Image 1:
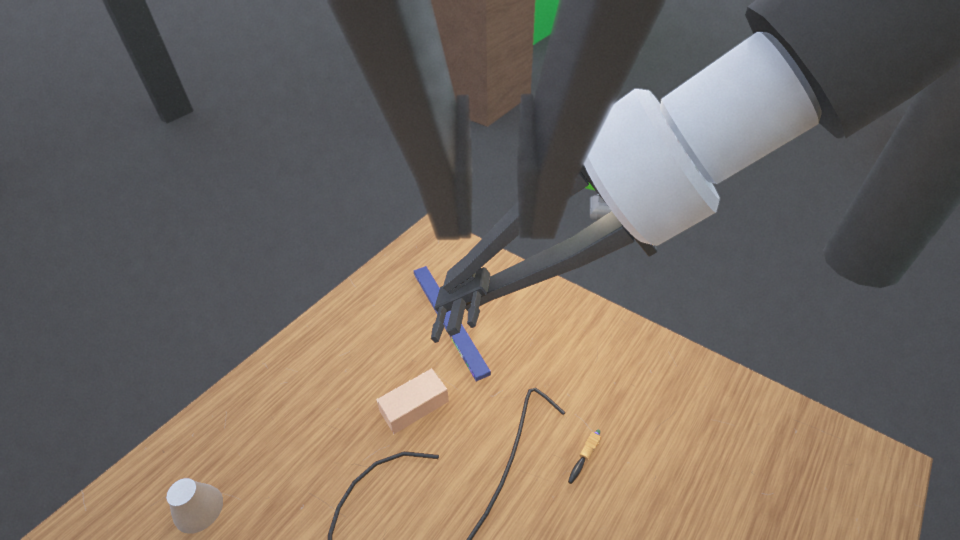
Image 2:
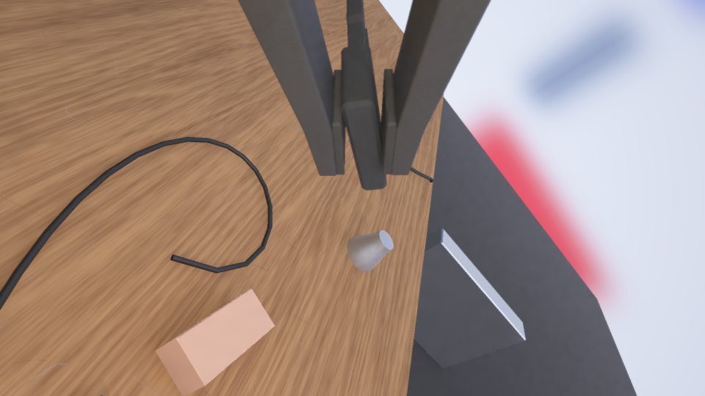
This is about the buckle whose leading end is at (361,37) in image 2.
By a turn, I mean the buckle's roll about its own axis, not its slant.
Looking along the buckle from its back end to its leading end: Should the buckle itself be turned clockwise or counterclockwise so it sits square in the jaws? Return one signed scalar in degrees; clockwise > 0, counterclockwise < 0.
8

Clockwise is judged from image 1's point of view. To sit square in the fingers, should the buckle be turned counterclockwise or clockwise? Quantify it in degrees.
counterclockwise, 8°
